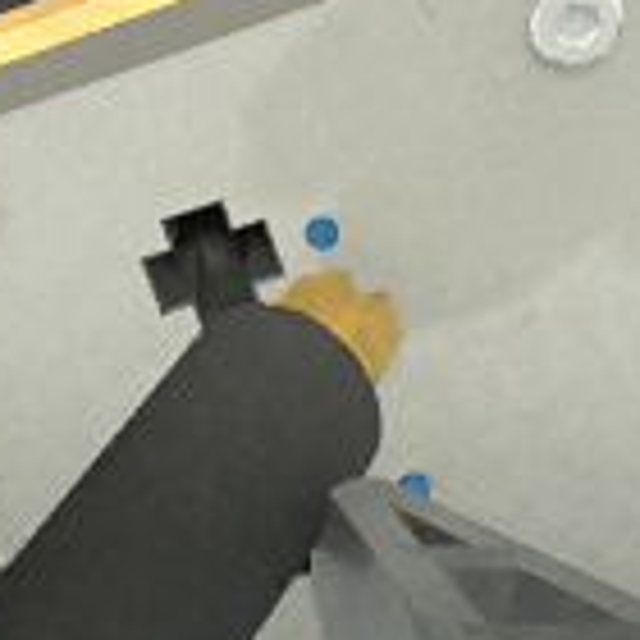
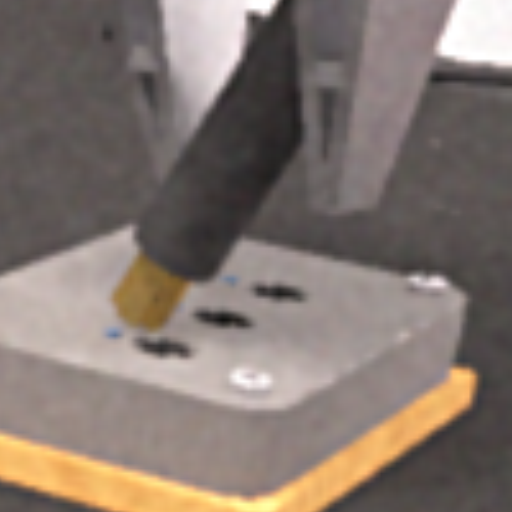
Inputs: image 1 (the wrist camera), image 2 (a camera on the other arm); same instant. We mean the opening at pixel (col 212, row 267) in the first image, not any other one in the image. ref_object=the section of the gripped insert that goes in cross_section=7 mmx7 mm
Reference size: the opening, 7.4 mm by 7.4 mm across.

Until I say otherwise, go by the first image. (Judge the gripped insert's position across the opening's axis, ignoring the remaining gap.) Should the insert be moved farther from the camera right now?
No
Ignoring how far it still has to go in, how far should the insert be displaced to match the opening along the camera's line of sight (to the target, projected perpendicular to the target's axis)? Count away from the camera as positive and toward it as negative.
-3.1 mm
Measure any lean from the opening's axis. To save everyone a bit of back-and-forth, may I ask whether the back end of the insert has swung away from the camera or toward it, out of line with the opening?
Away
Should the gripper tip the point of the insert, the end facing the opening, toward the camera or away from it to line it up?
Away from it
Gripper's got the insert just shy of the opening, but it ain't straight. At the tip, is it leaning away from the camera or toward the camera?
Toward
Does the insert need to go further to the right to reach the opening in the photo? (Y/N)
N
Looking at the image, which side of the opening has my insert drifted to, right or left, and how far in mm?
Right, 7.7 mm
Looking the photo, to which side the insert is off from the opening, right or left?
Right
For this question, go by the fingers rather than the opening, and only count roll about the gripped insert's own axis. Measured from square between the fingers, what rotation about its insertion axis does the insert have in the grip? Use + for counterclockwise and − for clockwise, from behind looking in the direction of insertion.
29°
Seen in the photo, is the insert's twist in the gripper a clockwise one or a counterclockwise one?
It's a counterclockwise twist.
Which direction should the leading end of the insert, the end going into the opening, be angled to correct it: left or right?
left
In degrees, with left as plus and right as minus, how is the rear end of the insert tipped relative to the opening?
+23°
